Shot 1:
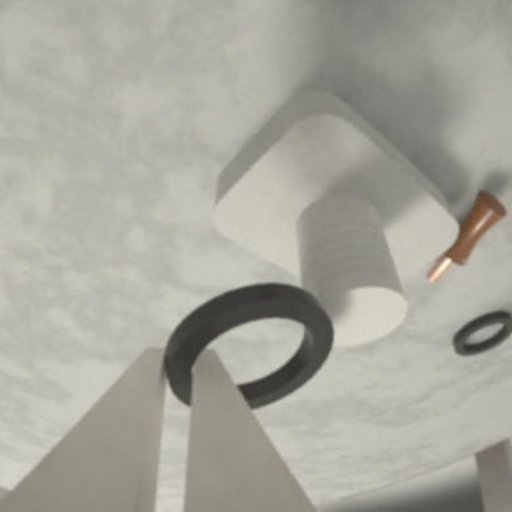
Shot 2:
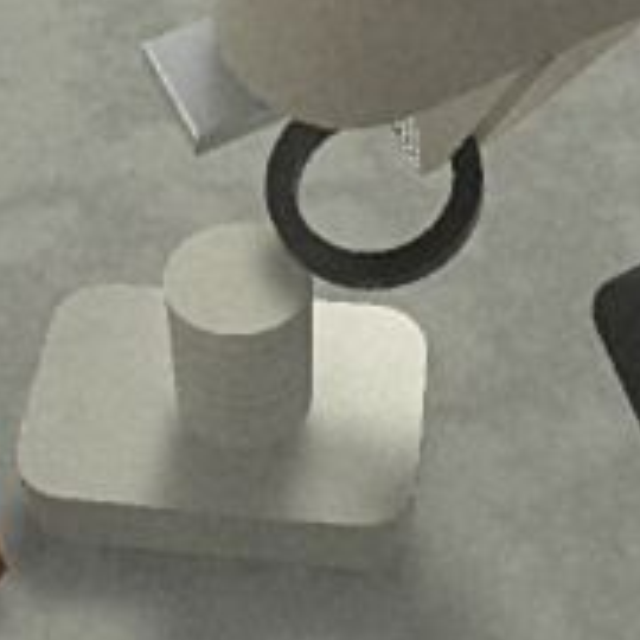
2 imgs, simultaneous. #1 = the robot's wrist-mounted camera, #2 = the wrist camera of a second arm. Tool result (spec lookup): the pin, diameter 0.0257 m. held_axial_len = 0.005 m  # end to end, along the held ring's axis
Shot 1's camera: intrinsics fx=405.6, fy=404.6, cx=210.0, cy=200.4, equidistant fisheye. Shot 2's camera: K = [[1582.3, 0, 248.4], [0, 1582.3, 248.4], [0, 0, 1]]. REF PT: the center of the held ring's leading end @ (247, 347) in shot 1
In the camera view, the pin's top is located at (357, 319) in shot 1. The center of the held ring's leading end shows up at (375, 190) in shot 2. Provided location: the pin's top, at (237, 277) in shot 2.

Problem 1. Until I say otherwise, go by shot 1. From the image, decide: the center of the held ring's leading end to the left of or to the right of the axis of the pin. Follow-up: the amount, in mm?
Left, 26.0 mm

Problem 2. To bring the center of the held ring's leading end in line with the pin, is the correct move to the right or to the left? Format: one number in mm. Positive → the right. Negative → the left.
26.0

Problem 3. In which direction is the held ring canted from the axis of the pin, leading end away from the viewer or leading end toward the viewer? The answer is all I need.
Away

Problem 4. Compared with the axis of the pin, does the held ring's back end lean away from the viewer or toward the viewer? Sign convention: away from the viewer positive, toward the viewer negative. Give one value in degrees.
-8

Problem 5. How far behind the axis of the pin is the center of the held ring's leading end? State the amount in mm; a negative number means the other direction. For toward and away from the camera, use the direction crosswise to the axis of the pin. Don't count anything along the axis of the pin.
-7.0
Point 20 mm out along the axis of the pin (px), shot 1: (369, 393)
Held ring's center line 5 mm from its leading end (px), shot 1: (254, 363)
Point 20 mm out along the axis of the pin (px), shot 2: (233, 196)
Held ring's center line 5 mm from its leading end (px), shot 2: (372, 178)
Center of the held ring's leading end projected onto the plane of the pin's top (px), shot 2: (374, 223)
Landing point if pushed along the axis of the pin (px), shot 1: (248, 316)

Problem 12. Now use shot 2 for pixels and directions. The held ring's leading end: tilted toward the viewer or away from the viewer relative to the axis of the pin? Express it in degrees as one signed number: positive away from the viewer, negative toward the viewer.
19

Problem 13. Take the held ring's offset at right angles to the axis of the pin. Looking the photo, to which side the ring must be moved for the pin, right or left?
Left

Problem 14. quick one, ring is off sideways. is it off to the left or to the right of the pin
to the right
